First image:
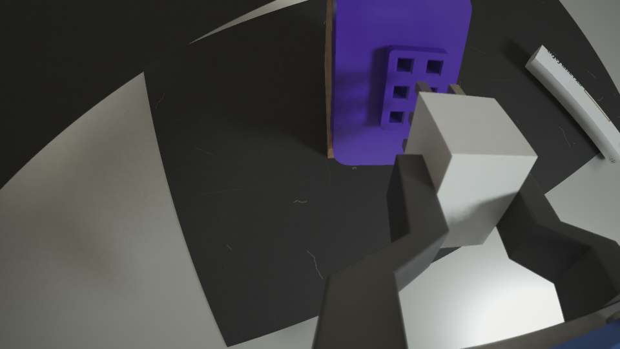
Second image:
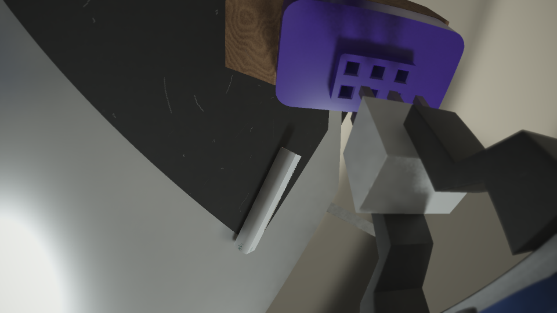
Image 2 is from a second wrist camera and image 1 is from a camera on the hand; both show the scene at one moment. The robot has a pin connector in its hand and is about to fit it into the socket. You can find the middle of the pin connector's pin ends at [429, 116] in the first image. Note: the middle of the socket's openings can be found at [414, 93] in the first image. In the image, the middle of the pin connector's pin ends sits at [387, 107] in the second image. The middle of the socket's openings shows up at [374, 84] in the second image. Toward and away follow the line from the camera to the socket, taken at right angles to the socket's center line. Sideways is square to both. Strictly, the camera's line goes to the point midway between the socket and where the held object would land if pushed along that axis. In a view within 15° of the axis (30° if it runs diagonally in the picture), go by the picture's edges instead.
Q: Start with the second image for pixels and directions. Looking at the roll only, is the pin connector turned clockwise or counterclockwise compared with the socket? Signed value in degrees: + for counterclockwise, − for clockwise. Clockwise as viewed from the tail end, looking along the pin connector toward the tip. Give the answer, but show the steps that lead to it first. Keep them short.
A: Across its tip, its midline runs from [355, 102] to [415, 111]
Matched to the socket, that would run from [355, 103] to [416, 111]
So it's rolled about 1° clockwise
=> -1
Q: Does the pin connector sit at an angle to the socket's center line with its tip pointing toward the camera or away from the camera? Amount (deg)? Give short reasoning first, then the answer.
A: Tip at [387, 107]
30 mm back along its center line: [412, 160]
If it were straight, that would be at [412, 160]
The difference has a component of 0.0 px away from the camera
At about 1.92 px/mm, that's 0.0 / 1.92 = 0.0 mm
Its tail end leans asin(0.0 / 30) = 0° that way
=> 0°
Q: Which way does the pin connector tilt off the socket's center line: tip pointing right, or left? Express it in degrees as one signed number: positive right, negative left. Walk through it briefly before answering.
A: Tip at [387, 107]
30 mm back along its center line: [412, 160]
If it were straight, that would be at [412, 160]
The difference has a component of 0.0 px left
At about 3.0 px/mm, that's 0.0 / 3.0 = 0.0 mm
Its tail end leans asin(0.0 / 30) = 0° that way
=> 0
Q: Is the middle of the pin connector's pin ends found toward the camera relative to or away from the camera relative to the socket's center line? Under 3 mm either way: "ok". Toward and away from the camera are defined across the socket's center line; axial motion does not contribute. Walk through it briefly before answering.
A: The second image: tip at [387, 107], socket at [374, 84]
The first image: tip at [429, 116], socket at [414, 93]
Let g be the gap along the axis, d the offset away from the second image's camera, and s the offset to the right in the second image
s ≈ 0.0 mm
In the second image it looks 10.4 mm out along the axis: 0.56 g + 0.83 d = 10.4
In the first image it looks 0.8 mm across the axis (right is positive): 0.99 d - 0.12 s = 0.8
Solving: g = 17.4 mm, d = 0.8 mm
=> ok
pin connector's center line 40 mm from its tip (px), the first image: [468, 202]
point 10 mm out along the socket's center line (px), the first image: [421, 107]
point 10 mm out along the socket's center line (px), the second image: [381, 96]
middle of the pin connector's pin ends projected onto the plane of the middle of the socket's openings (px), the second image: [375, 85]
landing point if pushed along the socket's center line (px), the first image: [416, 92]
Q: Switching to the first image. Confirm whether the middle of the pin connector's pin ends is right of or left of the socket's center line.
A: right
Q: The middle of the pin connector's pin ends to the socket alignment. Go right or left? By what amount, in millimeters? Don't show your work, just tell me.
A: left, 0.8 mm
